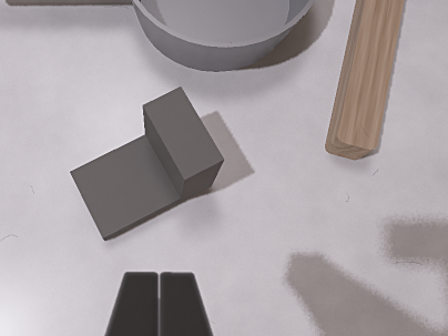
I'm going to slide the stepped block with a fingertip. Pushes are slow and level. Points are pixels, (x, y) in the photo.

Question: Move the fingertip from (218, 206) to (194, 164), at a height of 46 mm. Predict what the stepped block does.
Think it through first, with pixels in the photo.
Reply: In the photo, it goes mostly up.
The center of mass is at (160, 163). Projected to the push's height, it's at (160, 152).
The push's line passes right of the center of mass.
Pushing up, right of the center of mass, turns it counterclockwise.
Answer: It slides, and turns counterclockwise by about 15° (seen from above).
